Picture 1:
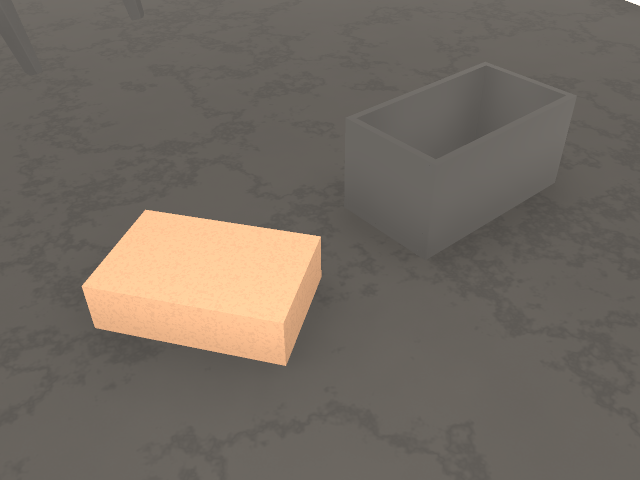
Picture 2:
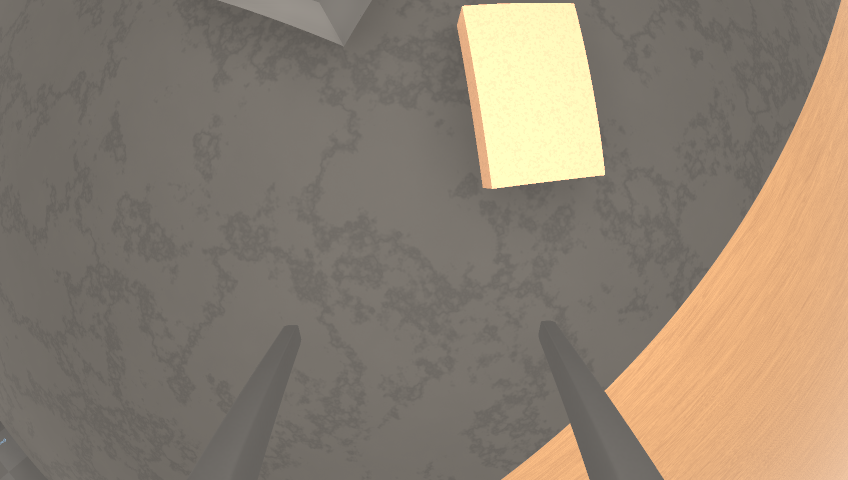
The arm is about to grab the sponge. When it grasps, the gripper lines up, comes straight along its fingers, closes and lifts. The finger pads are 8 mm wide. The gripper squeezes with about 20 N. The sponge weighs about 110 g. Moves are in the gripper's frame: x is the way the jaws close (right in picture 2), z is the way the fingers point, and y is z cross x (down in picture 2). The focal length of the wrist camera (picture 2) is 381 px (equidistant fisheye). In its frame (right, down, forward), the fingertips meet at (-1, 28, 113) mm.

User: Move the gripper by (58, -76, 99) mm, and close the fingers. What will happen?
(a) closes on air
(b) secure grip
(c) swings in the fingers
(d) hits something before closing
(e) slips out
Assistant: b

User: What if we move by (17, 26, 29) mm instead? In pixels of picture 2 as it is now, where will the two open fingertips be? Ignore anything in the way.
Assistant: (369, 341) and (550, 334)

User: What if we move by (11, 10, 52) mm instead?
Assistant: (358, 279) and (527, 275)

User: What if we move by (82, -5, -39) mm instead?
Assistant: (612, 407) and (793, 358)

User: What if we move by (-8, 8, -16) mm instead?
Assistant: (265, 383) and (521, 383)
